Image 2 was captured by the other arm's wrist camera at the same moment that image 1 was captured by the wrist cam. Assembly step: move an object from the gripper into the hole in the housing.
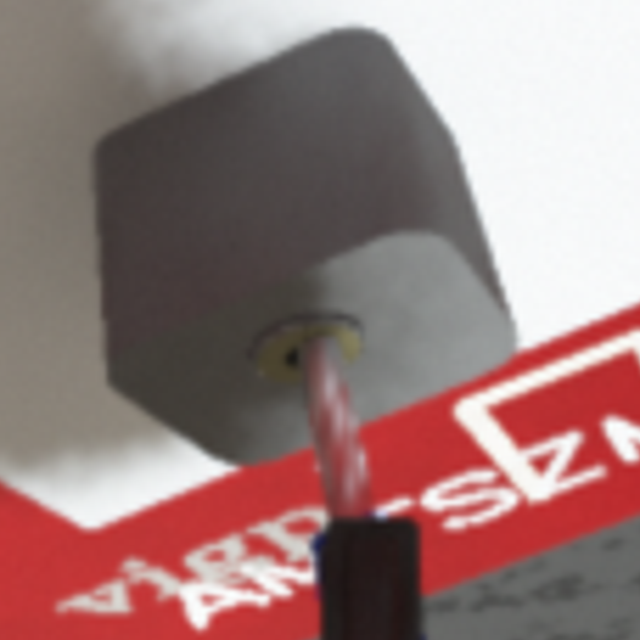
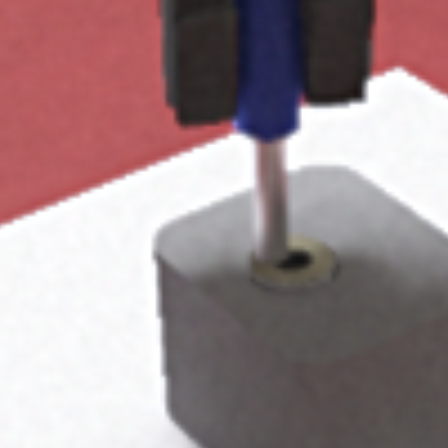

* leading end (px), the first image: [317, 342]
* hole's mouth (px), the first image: [309, 354]
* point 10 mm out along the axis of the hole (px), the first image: [329, 455]
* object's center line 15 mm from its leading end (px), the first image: [348, 500]
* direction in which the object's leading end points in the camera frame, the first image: [-0.22, -0.71, 0.66]
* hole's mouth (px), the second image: [292, 259]
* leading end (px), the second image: [272, 257]
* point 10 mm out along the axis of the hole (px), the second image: [289, 186]
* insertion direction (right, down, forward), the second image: [0.14, 0.83, 0.53]
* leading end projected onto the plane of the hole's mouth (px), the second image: [272, 258]
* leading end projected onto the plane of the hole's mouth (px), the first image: [317, 340]

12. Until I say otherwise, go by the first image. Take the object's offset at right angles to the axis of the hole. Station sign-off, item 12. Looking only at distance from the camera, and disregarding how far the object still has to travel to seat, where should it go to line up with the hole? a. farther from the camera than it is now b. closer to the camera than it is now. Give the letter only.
a

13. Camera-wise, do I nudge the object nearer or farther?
farther

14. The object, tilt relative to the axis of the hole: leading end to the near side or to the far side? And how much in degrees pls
near side, 1°
